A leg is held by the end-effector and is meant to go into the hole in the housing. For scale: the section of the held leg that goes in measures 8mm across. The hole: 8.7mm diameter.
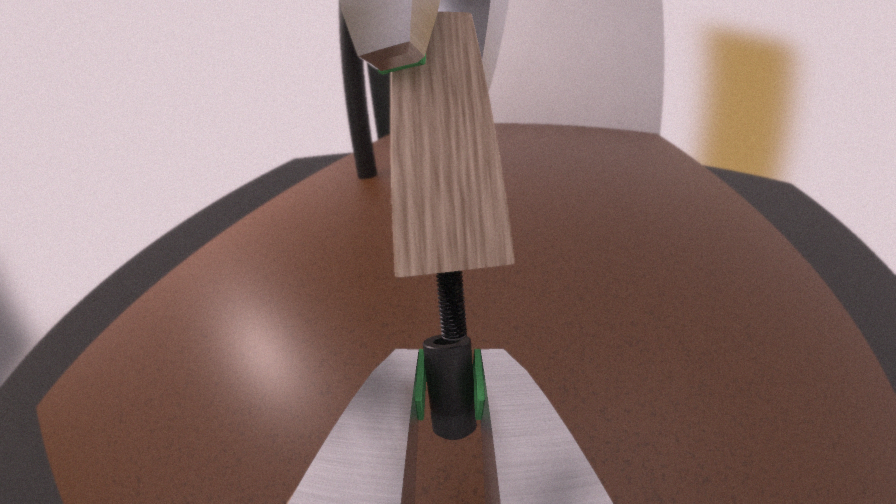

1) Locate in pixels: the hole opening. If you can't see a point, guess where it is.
[446, 340]
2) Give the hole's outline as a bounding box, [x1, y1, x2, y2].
[433, 336, 460, 344]
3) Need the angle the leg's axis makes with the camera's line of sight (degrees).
67°
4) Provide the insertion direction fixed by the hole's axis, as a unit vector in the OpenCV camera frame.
[0.08, 1.00, 0.03]
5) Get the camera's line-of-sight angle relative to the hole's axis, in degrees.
73°
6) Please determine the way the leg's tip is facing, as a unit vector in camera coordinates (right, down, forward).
[0.08, 0.99, 0.14]
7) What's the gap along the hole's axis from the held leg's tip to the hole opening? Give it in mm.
2.9 mm
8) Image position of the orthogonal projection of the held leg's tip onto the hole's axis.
[445, 331]
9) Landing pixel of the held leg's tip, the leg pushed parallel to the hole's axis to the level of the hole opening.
[455, 345]
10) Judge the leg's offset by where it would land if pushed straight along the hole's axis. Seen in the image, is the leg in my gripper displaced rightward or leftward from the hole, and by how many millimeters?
Rightward, 2.5 mm
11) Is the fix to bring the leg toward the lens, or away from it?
Away from the lens, 5.8 mm.
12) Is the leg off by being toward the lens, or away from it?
Toward the lens, 5.8 mm.
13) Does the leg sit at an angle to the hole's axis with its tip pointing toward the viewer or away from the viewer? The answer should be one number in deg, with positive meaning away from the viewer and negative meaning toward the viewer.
+6
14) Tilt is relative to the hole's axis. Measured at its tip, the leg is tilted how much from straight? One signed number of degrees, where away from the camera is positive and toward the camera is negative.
+6°
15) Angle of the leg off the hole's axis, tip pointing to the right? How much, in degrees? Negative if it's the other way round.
0
